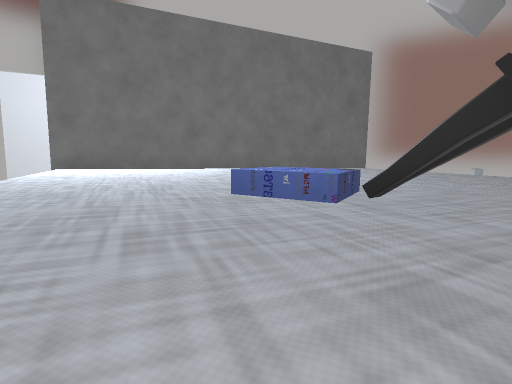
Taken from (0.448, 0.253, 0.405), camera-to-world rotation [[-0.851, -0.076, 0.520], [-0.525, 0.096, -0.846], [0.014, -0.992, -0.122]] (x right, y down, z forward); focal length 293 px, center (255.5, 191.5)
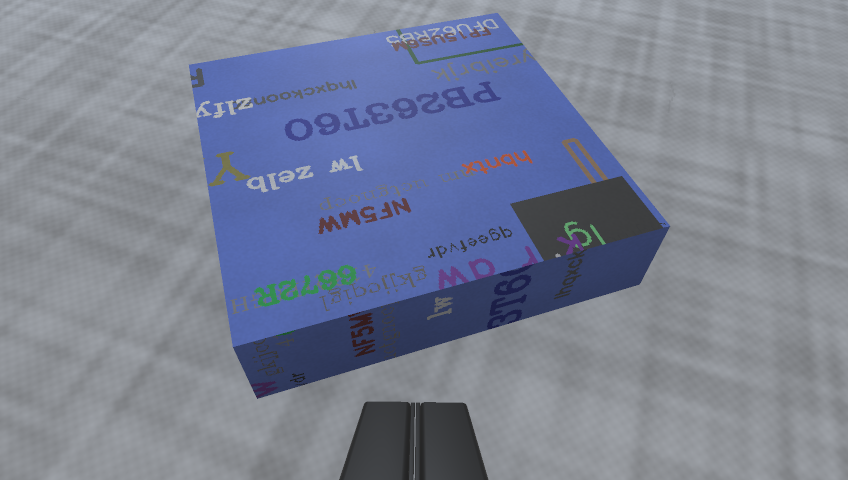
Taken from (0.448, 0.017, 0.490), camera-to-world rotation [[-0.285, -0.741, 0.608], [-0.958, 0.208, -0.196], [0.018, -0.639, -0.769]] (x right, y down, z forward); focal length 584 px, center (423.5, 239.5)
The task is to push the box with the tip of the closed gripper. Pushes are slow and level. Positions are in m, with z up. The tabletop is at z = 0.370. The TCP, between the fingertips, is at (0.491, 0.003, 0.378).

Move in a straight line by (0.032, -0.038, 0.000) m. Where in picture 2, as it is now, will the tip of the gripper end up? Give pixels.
(529, 264)

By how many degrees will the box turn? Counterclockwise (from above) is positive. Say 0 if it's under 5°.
16

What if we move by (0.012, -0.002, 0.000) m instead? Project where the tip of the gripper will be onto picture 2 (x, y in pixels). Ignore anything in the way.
(408, 372)
